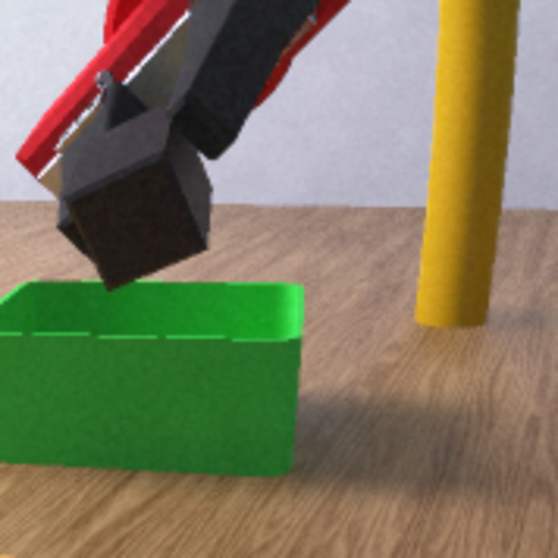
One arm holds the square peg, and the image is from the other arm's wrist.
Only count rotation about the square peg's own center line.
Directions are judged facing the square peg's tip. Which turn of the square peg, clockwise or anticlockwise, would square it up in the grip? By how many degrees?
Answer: anticlockwise, 21°
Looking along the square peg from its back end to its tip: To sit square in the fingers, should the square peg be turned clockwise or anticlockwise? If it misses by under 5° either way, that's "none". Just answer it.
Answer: clockwise
